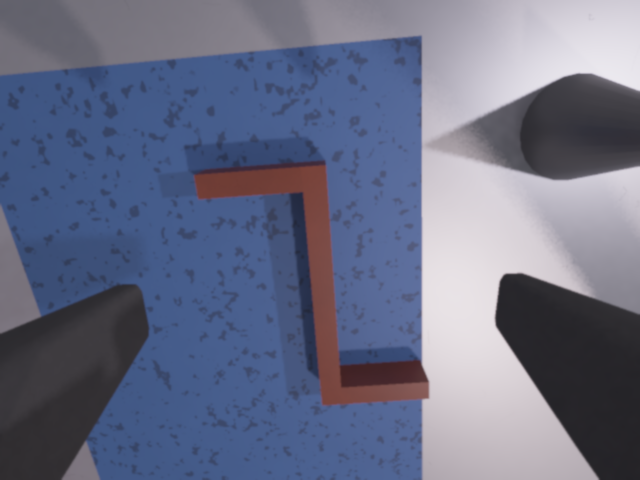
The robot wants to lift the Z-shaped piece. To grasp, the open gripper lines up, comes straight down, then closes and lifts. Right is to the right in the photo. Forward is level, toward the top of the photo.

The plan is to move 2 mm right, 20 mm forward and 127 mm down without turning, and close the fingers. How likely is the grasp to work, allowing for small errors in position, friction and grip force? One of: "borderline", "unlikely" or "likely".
unlikely

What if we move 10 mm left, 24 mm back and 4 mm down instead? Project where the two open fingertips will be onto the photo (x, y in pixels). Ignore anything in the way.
(130, 368) and (449, 359)

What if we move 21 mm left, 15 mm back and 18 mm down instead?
(115, 323) and (410, 315)

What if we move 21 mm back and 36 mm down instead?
(191, 312) and (449, 305)

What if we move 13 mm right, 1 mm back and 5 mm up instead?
(184, 320) and (547, 310)
